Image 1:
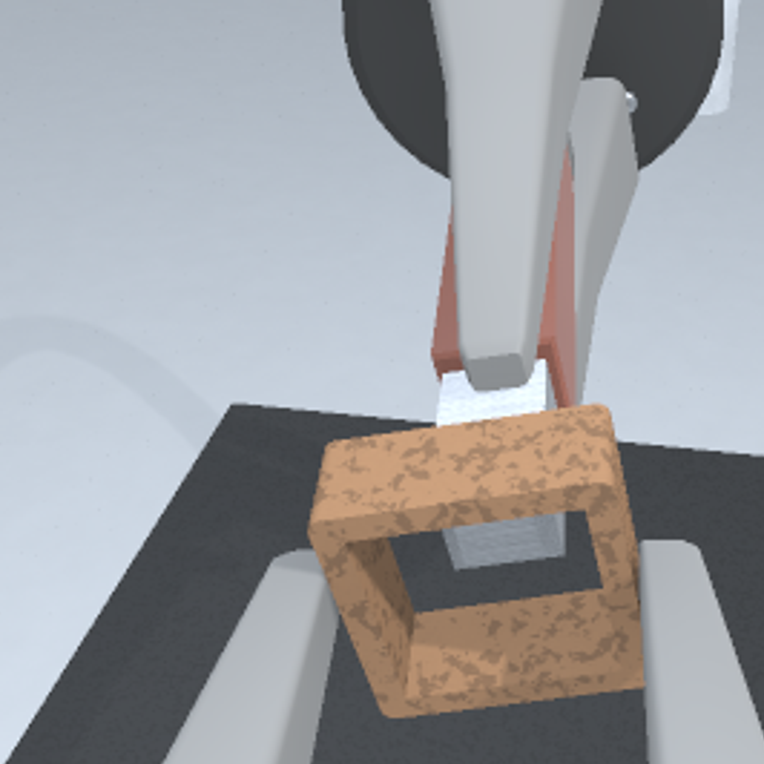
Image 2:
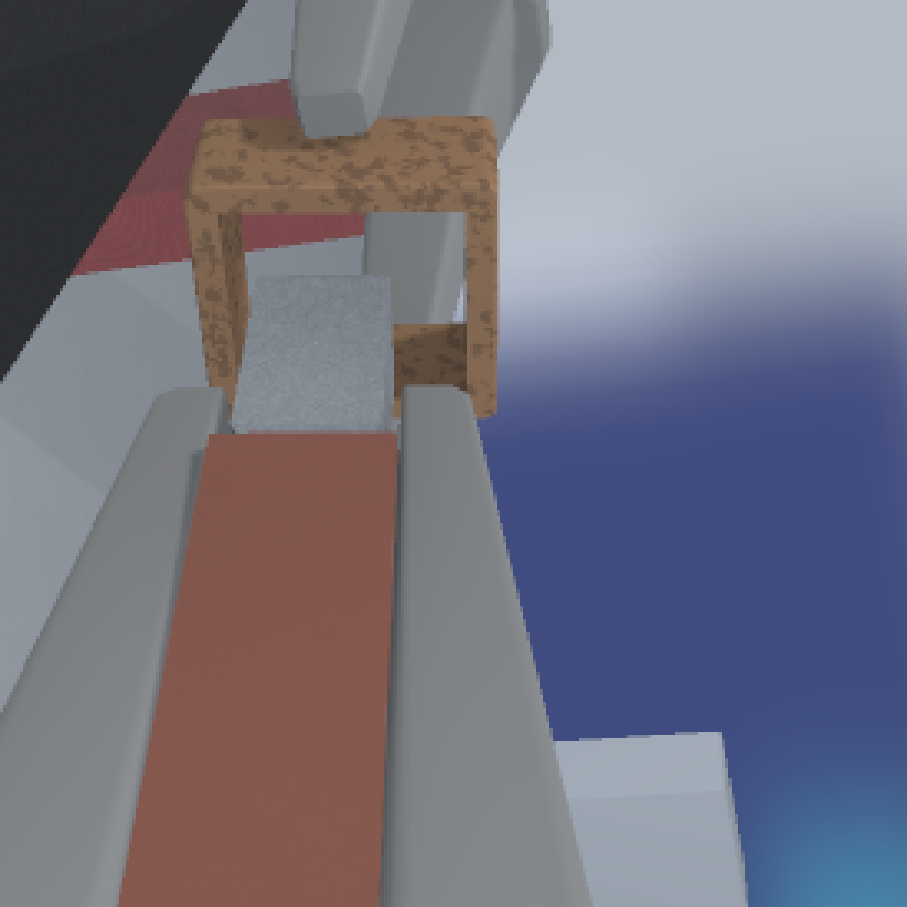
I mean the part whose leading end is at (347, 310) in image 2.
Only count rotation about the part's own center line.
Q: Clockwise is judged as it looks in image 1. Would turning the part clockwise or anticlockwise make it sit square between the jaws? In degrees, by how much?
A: Clockwise, 8 degrees
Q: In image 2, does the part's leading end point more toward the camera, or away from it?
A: Toward
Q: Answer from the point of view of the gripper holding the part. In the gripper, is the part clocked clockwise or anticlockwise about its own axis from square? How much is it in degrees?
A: Anticlockwise, 8 degrees
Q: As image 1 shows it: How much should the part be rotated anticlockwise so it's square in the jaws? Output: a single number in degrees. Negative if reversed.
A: -8
